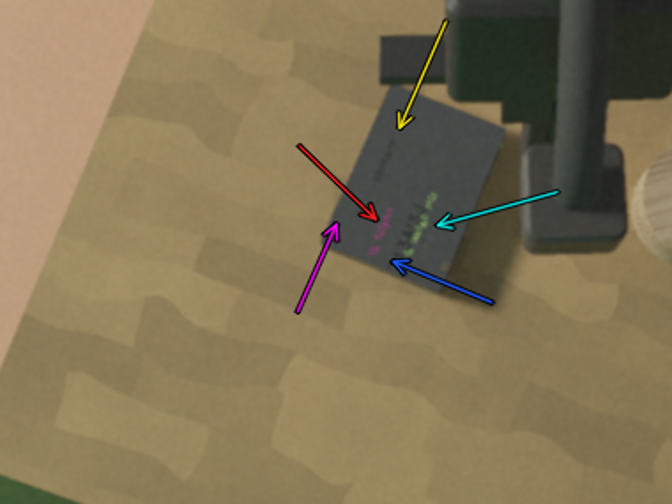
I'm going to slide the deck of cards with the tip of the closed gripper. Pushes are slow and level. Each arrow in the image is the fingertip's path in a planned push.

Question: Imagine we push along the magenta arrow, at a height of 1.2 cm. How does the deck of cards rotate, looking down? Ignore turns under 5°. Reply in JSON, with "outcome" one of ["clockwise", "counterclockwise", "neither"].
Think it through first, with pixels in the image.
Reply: The push goes from (297, 311) to (336, 224).
In the image, it goes mostly up.
The center of mass is at (414, 188).
The push's line passes left of the center of mass.
Pushing up, left of the center of mass, turns it clockwise.
Answer: {"outcome": "clockwise"}
